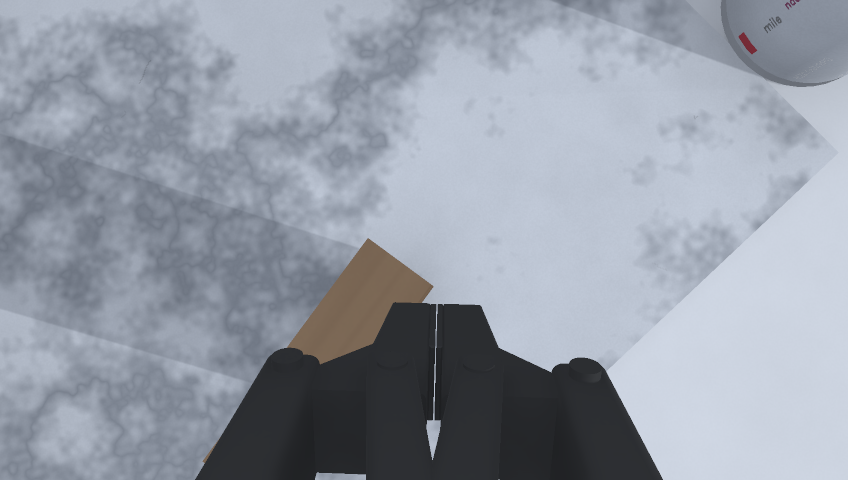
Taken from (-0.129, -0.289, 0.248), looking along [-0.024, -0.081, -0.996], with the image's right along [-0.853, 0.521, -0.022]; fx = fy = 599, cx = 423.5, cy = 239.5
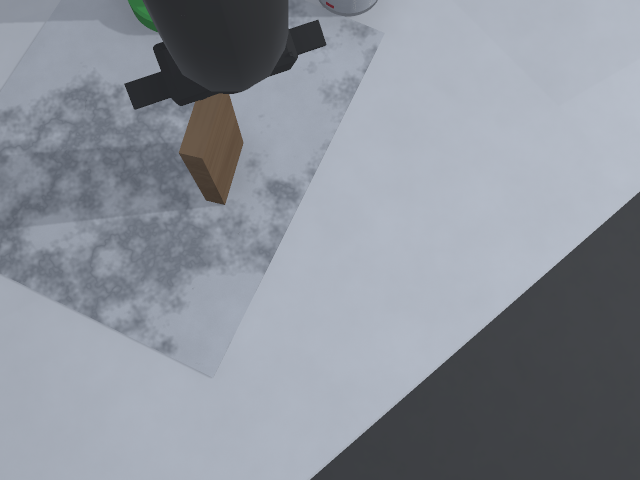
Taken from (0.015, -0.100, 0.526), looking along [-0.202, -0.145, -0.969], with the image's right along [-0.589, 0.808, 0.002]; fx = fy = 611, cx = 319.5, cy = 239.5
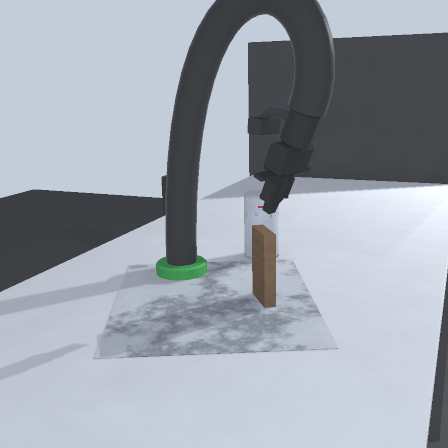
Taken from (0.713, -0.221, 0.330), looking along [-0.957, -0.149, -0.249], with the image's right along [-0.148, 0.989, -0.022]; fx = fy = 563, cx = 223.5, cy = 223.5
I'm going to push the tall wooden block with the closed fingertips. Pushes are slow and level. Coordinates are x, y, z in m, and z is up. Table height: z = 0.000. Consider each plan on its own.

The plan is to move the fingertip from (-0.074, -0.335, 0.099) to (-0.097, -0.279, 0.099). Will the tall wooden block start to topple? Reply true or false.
true

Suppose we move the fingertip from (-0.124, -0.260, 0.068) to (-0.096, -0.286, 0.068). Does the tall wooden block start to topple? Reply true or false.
true
